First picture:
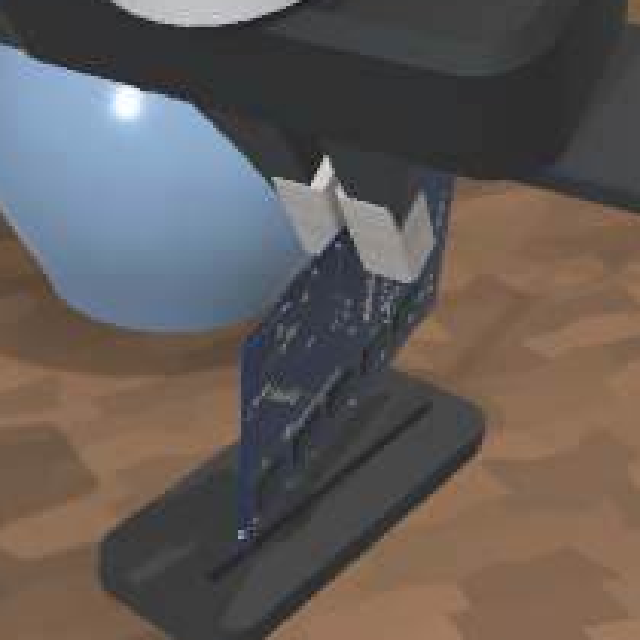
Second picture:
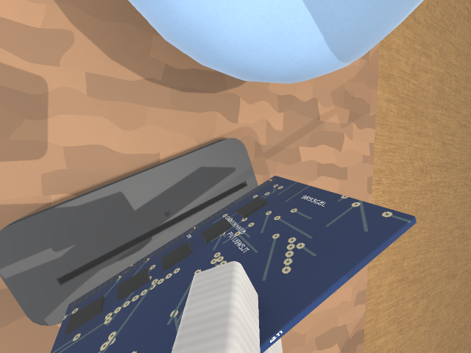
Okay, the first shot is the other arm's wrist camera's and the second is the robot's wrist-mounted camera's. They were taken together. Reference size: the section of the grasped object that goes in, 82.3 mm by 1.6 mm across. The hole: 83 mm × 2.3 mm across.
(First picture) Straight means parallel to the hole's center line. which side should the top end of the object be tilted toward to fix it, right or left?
right

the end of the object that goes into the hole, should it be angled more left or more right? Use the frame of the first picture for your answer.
left

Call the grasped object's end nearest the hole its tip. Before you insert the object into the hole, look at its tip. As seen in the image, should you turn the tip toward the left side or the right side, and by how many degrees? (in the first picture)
The left side, 3 degrees

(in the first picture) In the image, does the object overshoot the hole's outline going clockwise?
No.

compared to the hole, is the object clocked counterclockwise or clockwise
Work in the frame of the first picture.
counterclockwise

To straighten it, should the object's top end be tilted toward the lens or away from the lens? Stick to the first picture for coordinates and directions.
Away from the lens, 11 degrees.

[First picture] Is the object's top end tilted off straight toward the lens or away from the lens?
Toward the lens, 11 degrees.
